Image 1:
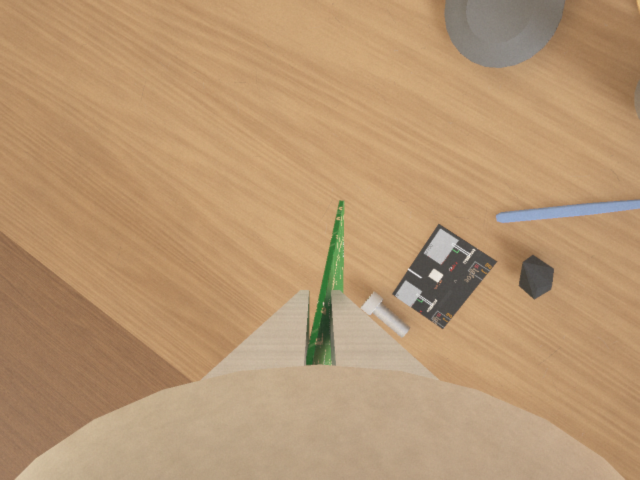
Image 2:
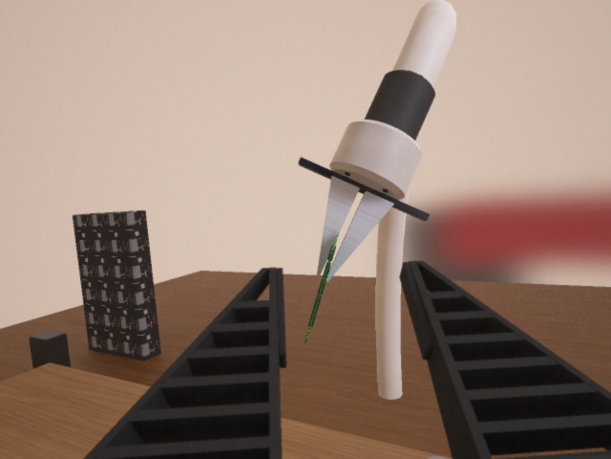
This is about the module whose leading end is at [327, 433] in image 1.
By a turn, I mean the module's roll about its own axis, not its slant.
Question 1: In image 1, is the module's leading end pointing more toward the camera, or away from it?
away
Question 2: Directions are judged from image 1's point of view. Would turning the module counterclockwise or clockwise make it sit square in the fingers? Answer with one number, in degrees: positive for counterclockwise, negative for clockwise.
8
